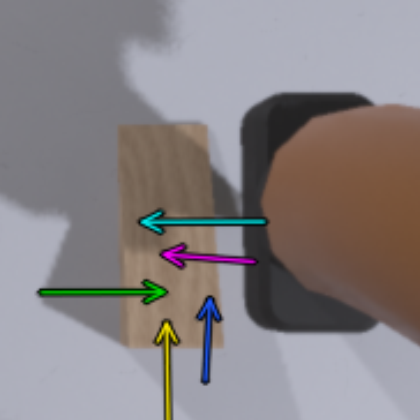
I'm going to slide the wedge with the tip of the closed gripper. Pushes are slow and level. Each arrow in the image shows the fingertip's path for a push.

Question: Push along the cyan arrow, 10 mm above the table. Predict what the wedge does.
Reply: It slides, and turns counterclockwise by about 35° (seen from above).
